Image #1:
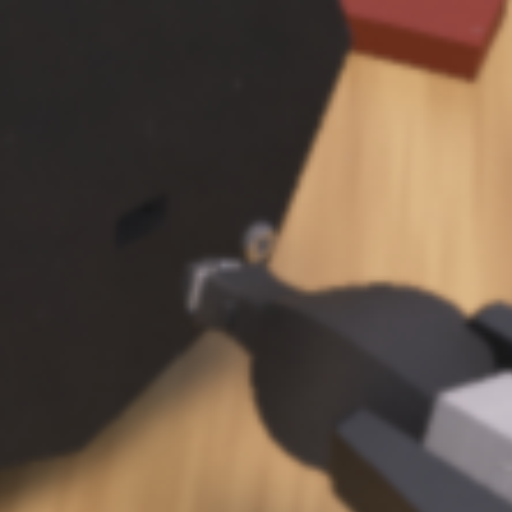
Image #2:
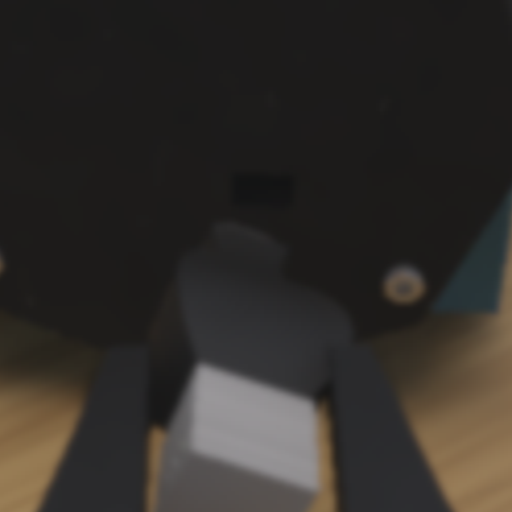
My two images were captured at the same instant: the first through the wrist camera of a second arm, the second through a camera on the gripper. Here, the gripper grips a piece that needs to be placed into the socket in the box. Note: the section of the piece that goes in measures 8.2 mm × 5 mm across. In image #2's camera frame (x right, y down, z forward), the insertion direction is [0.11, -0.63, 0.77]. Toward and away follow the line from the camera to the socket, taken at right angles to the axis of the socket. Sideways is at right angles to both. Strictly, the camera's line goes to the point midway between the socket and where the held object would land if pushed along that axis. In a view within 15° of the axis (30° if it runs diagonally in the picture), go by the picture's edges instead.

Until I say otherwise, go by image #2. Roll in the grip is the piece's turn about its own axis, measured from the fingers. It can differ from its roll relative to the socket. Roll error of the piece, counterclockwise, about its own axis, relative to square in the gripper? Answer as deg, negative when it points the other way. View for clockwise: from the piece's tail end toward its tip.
-21.4
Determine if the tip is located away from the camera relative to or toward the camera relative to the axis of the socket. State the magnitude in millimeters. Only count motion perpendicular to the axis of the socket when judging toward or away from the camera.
0 mm
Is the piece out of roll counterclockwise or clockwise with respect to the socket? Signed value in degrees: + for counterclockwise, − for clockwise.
-19.7
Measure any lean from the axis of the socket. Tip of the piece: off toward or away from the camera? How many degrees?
Away, 5.6°
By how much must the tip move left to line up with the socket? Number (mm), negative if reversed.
-2
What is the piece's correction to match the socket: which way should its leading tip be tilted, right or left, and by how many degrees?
Right, 2.0 degrees
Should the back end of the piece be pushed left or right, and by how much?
Left, 2.0°
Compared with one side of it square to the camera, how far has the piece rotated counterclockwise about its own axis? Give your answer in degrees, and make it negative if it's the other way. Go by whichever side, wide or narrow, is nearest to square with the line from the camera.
-19.6
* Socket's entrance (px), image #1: (142, 221)
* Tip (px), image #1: (196, 272)
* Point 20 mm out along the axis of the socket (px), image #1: (254, 306)
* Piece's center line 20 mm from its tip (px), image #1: (319, 346)
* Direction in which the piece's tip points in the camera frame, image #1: [-0.66, -0.40, 0.63]
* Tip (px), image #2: (243, 236)
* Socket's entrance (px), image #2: (262, 190)
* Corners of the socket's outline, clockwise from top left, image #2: (231, 172), (294, 175), (293, 208), (230, 205)
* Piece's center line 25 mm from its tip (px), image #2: (239, 343)
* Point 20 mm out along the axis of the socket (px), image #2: (253, 279)
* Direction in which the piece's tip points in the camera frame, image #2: [0.07, -0.56, 0.83]
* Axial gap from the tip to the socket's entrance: 12 mm
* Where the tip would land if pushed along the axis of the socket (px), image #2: (248, 186)
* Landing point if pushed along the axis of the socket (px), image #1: (131, 223)
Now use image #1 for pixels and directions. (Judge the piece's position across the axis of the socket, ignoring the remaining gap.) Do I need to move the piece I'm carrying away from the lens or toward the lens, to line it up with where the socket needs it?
I need to move it away from the lens.
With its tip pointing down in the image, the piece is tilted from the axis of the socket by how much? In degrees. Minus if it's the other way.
5.2
